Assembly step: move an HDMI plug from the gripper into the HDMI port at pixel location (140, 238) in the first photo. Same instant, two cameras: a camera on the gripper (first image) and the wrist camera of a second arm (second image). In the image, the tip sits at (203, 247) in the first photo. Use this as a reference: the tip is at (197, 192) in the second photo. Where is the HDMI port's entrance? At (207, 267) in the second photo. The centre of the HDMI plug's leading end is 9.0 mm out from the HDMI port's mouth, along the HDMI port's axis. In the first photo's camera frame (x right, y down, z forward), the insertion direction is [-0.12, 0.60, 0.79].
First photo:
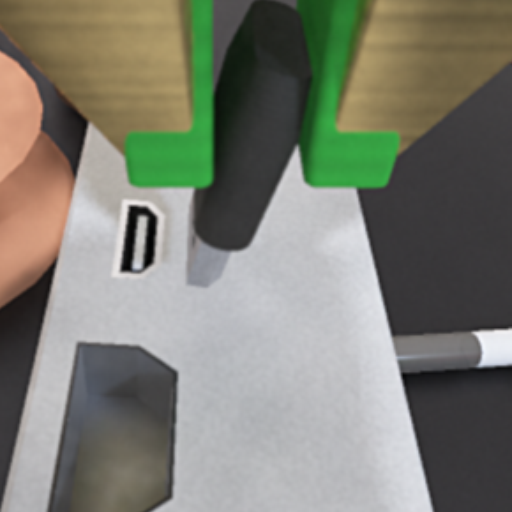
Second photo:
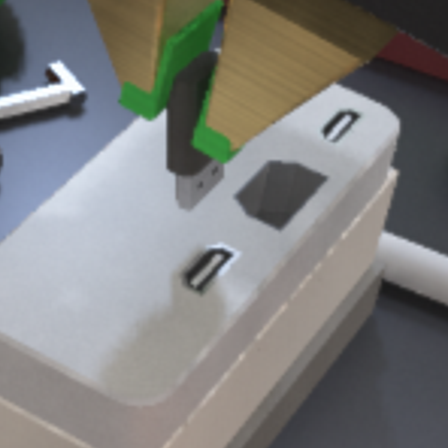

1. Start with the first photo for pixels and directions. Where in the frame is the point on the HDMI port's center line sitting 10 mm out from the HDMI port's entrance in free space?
(141, 188)
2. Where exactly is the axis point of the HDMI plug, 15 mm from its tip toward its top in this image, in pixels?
(235, 159)
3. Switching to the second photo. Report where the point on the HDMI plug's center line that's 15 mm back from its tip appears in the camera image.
(198, 130)
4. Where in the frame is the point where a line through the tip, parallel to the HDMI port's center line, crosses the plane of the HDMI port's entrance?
(191, 225)
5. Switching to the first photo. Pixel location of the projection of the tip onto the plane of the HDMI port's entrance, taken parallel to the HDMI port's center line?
(197, 289)
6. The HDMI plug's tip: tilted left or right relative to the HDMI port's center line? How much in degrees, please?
8 degrees left
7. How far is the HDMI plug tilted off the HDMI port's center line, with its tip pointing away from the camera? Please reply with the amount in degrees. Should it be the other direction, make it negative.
0
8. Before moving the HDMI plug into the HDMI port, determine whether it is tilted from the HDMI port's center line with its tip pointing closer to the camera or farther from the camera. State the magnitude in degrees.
0 degrees
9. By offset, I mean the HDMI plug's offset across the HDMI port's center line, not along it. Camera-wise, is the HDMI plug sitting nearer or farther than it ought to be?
nearer
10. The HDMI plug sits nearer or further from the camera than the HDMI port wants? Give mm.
Nearer, 9 mm.
